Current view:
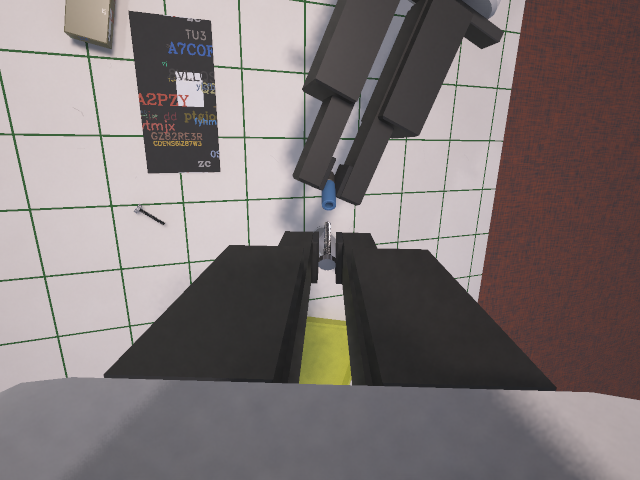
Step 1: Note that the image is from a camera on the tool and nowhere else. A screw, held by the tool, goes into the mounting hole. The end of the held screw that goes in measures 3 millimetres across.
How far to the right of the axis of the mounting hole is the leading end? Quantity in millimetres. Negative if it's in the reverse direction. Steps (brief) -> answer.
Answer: Leading end at (327, 223), mounting hole at (329, 205)
Gap along the axis ≈ 16.4 mm
Pushed straight in, it lands at (326, 198)
Its miss has a component of 1.9 px to the left
Scale that way ≈ 2.13 px/mm
Offset = 1.9 / 2.13 = 0.9 mm
So: -0.9
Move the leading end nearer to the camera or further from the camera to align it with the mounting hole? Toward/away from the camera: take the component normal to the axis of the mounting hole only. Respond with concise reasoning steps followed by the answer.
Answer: Leading end at (327, 223), mounting hole at (329, 205)
Gap along the axis ≈ 16.4 mm
Pushed straight in, it lands at (326, 198)
Its miss has a component of 6.9 px nearer to the camera
Scale that way ≈ 1.61 px/mm
Offset = 6.9 / 1.61 = 4.3 mm
So: Further
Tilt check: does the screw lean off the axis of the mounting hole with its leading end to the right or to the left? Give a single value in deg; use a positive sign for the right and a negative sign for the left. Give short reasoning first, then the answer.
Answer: Leading end at (327, 223)
20 mm back along its center line: (327, 259)
If it were straight, that would be at (329, 259)
The difference has a component of 2.0 px to the left
At about 2.53 px/mm, that's 2.0 / 2.53 = 0.8 mm
Its tail end leans asin(0.8 / 20) = 2° that way, so its leading end points to the right
So: 2
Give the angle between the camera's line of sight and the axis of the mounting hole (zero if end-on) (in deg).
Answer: 42°
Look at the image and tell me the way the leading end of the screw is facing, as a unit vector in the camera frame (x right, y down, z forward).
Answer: [0.03, -0.74, 0.67]
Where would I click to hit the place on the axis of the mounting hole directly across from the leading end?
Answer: (330, 230)
